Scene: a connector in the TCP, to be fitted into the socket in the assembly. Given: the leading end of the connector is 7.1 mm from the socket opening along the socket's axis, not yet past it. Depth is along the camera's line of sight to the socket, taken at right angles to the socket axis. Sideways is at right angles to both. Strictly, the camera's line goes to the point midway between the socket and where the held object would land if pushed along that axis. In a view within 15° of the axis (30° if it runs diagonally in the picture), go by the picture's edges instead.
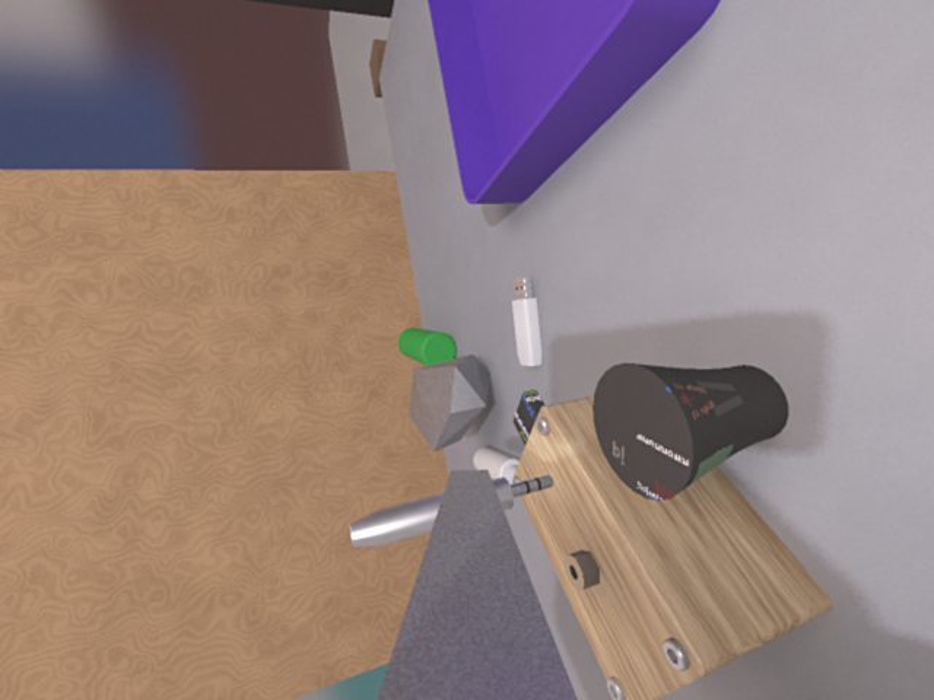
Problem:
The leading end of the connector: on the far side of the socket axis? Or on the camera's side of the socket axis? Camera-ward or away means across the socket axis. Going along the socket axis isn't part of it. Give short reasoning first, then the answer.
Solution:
Tip at (551, 480), socket at (573, 572)
Gap along the axis ≈ 7.1 mm
Pushed straight in, it lands at (572, 474)
Its miss has a component of 33.0 px towards the camera
Scale that way ≈ 1.62 px/mm
Offset = 33.0 / 1.62 = 20.4 mm
Answer: Camera's side
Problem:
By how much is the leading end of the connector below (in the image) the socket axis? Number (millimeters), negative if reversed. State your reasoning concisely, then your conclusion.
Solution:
Tip at (551, 480), socket at (573, 572)
Gap along the axis ≈ 7.1 mm
Pushed straight in, it lands at (572, 474)
Its miss has a component of 93.4 px up in the image
Scale that way ≈ 3.79 px/mm
Offset = 93.4 / 3.79 = 24.6 mm
Answer: -24.6
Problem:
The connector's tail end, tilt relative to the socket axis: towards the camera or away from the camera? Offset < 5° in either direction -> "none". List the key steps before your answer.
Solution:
If it were straight, the connector would be seen about 63° from end-on
It's seen about 63° from end-on
Its tail end leans 63 - 63 = 0°
Answer: none
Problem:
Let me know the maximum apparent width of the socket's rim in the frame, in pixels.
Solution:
16 px
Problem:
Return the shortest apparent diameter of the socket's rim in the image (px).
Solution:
6 px
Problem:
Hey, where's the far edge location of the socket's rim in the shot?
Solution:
(570, 572)
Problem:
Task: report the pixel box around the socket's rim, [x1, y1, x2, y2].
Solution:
[569, 564, 577, 580]
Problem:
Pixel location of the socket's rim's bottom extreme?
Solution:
(576, 580)
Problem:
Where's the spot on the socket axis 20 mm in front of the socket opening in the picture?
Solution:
(514, 593)
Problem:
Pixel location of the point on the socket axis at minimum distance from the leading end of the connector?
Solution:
(553, 579)
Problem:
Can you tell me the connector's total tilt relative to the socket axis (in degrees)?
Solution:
0°
